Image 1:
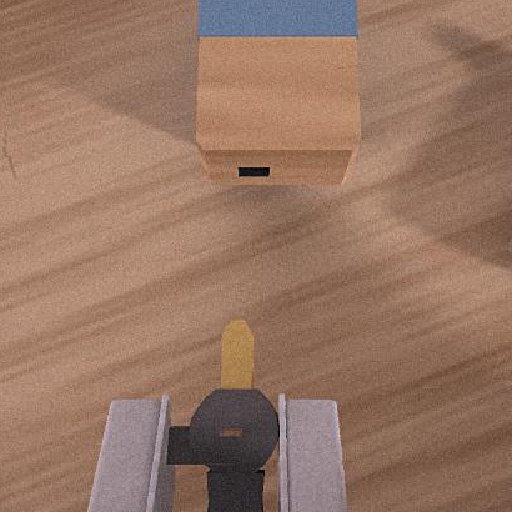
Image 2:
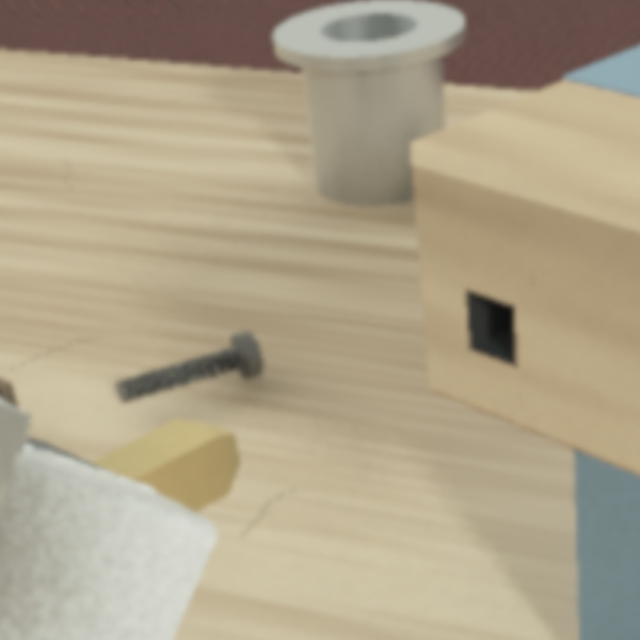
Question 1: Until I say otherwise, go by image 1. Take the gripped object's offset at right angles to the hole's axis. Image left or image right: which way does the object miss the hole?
Image left
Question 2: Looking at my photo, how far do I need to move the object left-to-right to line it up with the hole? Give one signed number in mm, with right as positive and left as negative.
+2 mm
